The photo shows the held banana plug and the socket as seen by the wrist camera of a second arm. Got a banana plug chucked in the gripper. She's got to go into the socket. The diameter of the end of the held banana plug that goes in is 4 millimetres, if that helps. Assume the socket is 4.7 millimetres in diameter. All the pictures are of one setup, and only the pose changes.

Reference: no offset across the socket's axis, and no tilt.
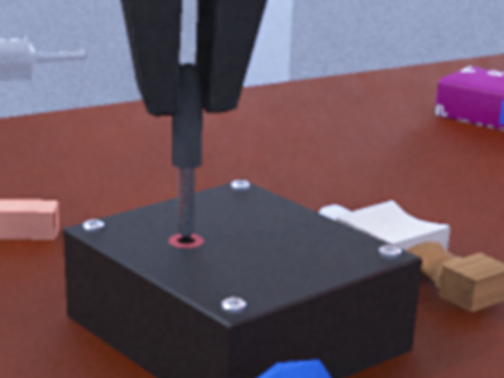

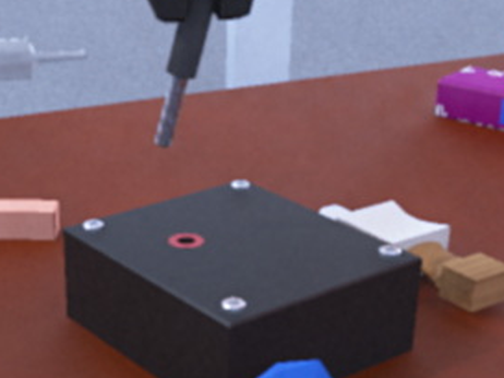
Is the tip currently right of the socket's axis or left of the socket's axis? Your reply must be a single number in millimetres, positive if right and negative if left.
-5.8
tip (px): (162, 145)
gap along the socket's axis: 22.5 mm

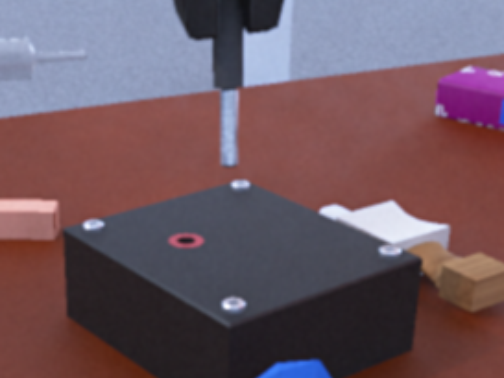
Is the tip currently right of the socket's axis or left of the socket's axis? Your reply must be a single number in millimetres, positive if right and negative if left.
+9.9
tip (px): (229, 166)
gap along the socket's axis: 19.1 mm

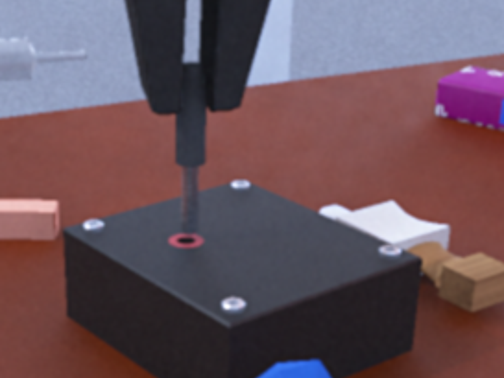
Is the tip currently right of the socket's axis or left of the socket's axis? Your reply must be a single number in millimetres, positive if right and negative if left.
+0.8
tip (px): (189, 233)
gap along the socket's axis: 1.6 mm

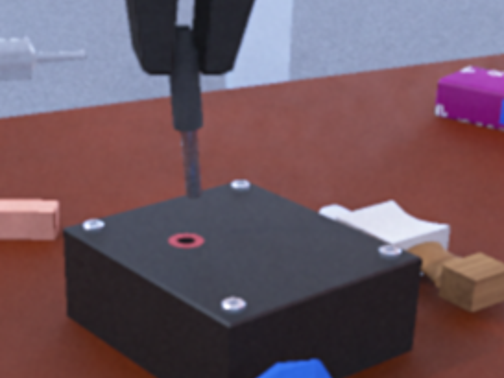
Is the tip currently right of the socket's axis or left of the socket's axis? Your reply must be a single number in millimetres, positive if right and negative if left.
+1.8
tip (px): (194, 195)
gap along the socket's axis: 10.2 mm

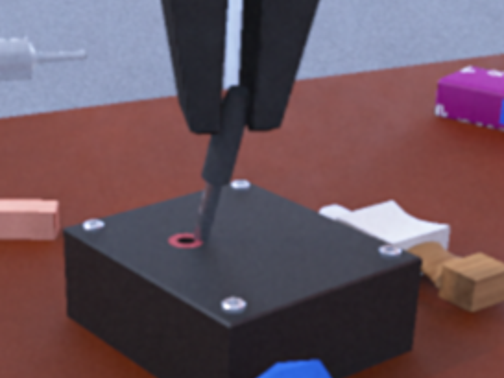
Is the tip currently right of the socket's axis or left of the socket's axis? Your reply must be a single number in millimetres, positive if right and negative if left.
+3.5
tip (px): (200, 237)
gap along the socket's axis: 0.6 mm

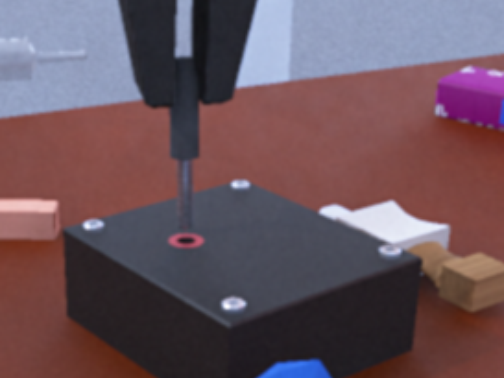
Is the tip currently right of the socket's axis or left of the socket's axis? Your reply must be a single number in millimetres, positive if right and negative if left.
-0.2
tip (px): (185, 227)
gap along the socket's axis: 1.4 mm

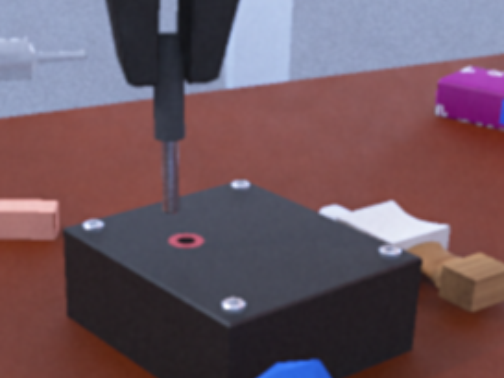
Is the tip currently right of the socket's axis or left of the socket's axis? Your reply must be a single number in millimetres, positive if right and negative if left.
-3.6
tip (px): (171, 212)
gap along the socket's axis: 9.5 mm
